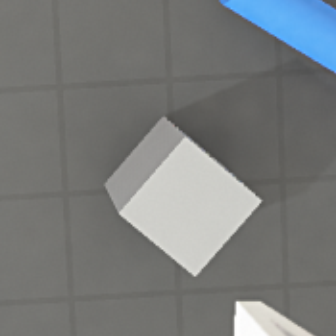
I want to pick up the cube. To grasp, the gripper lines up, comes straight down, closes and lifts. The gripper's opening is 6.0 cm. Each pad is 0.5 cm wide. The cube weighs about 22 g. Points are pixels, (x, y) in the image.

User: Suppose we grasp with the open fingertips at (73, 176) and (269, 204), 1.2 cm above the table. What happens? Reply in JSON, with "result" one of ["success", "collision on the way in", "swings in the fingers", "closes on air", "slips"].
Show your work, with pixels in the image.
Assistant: Way in: clear.
The fingers overlap it by 1.6 cm from their tips.
Width at the pads: 3.7 cm
Once gripped, the pads press on it about 15° from head-on.
Weight: about 22 g
Center of mass: (178, 192), 0.0 cm horizontally from the middle of where it's gripped
The pads can hold that.
Answer: {"result": "success"}
